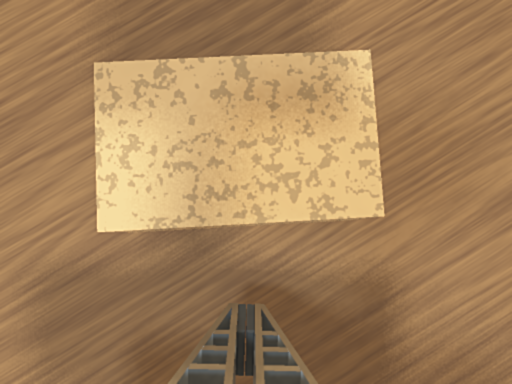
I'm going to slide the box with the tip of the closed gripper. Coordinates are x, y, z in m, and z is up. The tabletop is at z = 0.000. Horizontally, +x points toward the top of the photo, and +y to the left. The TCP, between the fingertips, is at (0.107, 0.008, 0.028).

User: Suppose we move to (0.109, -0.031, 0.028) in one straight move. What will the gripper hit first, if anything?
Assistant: Nothing
